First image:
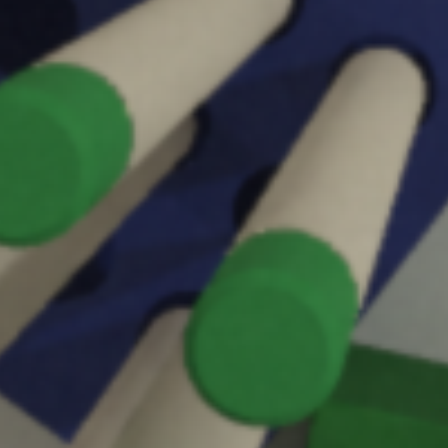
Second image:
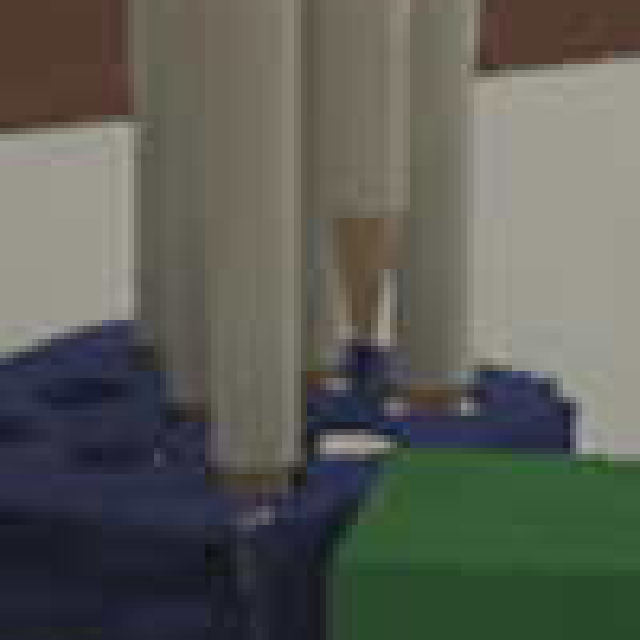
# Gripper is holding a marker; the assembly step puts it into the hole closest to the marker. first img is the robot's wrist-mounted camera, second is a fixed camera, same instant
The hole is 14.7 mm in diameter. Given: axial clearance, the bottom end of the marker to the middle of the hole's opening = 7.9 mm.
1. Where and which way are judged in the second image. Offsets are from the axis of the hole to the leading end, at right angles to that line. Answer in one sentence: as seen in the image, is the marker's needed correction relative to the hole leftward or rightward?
Its needed correction is leftward.
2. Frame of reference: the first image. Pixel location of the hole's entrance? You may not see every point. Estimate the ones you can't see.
(285, 217)
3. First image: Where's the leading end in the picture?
(297, 230)
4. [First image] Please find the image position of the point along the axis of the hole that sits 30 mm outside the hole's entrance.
(256, 271)
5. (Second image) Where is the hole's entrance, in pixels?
(345, 437)
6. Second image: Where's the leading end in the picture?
(363, 381)
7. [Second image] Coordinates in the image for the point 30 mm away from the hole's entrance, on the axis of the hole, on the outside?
(346, 226)
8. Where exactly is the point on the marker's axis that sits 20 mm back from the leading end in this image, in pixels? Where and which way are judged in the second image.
(364, 240)
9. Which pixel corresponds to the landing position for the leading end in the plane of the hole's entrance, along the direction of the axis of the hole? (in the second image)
(363, 437)
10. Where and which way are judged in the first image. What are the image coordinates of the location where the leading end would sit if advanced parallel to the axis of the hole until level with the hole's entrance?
(303, 216)
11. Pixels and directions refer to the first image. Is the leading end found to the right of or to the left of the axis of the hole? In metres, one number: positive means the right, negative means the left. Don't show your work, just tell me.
0.0024
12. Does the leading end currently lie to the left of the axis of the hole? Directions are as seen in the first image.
no
